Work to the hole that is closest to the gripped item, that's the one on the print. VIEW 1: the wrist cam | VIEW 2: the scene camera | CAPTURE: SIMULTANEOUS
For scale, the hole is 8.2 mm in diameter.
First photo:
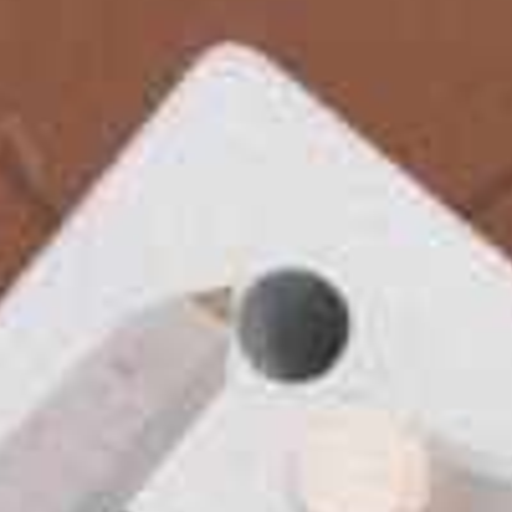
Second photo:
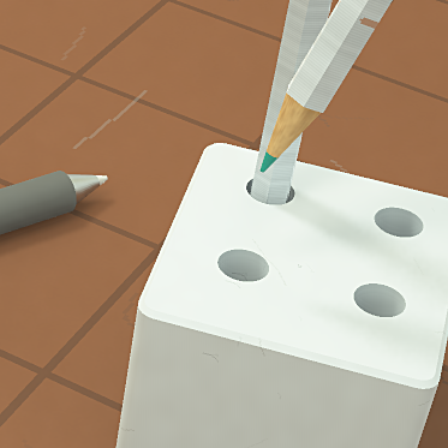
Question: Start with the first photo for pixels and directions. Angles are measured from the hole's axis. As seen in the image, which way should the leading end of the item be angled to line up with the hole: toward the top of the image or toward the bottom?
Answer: bottom

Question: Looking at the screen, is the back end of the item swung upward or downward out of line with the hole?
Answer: downward

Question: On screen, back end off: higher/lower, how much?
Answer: Lower, 21°

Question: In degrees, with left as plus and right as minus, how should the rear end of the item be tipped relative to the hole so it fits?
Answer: -2°

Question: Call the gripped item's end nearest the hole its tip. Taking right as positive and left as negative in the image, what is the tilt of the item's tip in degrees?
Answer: 2°
